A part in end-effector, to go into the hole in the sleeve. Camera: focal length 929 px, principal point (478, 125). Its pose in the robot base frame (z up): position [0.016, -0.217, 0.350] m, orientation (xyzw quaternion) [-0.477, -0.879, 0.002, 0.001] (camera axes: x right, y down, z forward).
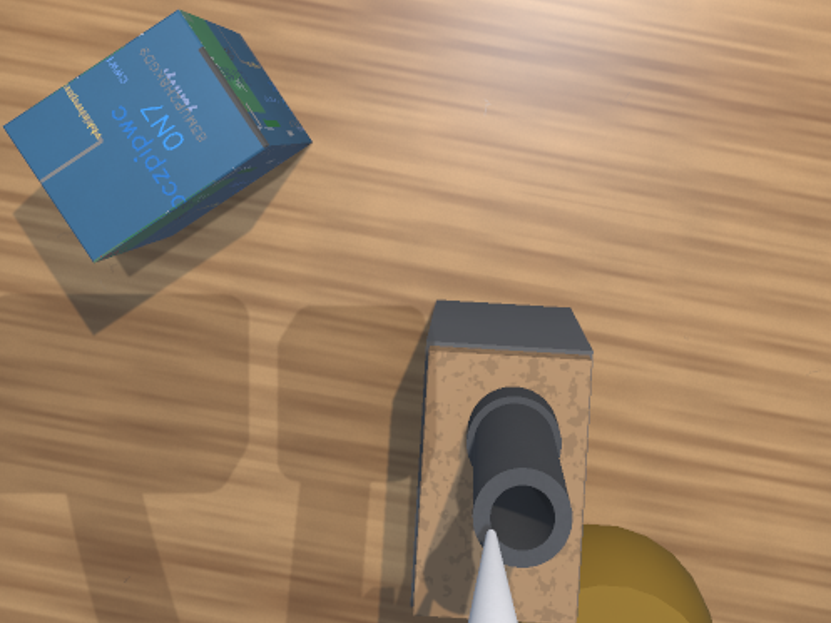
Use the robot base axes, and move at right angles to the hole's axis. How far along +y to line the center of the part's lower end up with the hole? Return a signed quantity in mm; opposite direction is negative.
6.4

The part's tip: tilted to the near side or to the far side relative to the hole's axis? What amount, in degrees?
0°

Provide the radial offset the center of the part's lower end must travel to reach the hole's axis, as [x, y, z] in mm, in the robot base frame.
[-3.6, 6.4, 0.0]

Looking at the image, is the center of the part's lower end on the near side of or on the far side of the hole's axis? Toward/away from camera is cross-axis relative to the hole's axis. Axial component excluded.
near side

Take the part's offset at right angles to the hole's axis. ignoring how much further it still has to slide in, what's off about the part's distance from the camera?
it's too close

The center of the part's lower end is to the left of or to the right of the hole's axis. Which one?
left

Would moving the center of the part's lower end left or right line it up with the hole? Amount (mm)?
7.3 mm right

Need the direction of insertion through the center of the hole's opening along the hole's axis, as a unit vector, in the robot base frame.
[0.00, 0.00, -1.00]

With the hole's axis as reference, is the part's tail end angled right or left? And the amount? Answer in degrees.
0°

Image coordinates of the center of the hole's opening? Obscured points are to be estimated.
(522, 517)

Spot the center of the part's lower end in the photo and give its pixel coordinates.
(491, 534)

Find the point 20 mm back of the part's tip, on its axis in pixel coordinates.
(492, 578)

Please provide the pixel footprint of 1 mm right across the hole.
4.4

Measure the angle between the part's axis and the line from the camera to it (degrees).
24

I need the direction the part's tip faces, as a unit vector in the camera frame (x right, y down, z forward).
[0.01, 0.00, 1.00]

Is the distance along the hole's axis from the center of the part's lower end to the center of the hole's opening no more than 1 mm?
no

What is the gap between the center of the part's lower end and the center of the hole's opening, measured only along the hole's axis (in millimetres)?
10.0

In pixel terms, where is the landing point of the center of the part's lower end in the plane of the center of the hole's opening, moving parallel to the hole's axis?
(490, 515)
